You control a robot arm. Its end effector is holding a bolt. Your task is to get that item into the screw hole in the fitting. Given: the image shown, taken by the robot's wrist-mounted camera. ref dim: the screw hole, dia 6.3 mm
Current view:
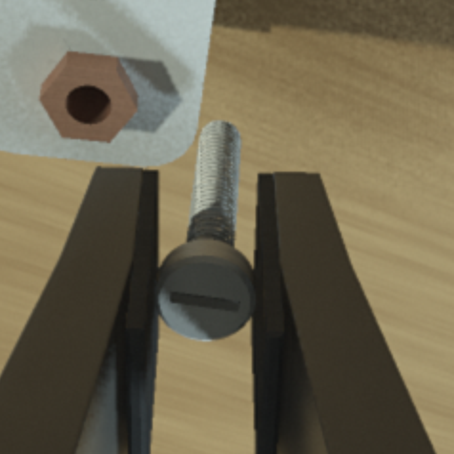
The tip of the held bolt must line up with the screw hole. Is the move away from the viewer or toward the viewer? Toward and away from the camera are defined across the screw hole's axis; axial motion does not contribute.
Toward

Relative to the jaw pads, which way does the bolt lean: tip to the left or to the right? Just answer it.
Right

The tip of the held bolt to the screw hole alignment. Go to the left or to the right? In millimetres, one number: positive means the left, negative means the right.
18

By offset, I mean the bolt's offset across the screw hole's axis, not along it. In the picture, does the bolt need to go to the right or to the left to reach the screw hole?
It needs to go to the left.

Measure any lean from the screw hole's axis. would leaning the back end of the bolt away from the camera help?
yes

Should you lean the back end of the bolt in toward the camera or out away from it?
away

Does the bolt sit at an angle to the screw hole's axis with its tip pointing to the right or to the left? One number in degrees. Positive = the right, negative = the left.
4

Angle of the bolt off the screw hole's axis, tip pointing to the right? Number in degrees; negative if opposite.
4
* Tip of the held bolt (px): [220, 138]
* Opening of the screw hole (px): [88, 105]
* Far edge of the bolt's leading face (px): [219, 156]
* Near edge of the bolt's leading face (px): [221, 119]
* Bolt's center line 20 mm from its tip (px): [214, 204]
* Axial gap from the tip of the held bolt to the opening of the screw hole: 2 mm
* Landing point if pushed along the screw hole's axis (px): [220, 132]
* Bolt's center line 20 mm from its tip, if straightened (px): [223, 224]
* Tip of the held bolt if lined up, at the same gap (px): [87, 111]
